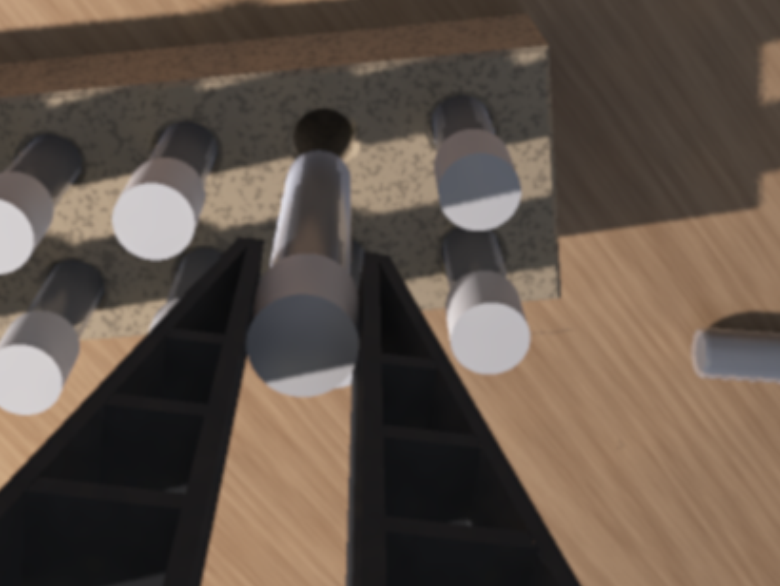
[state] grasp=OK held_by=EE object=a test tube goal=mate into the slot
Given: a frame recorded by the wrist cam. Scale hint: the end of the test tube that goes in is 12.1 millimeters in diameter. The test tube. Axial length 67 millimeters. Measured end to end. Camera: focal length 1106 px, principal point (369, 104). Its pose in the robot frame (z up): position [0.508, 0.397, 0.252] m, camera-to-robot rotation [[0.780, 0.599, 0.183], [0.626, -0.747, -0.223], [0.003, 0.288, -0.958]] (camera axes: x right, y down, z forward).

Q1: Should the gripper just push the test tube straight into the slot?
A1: No. Tilt the test tube's tail end 2° away from the camera, pivoting on its tip. Then guide it straight in.
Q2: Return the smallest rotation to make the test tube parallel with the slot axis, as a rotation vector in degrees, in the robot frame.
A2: [2, 1, 0]
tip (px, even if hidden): (319, 179)
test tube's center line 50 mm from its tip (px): (308, 290)
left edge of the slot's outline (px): (293, 135)
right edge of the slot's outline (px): (354, 142)
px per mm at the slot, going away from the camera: 4.5
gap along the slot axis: 2.40 cm
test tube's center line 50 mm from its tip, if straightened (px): (305, 301)
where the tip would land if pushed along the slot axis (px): (323, 139)
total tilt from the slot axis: 2°
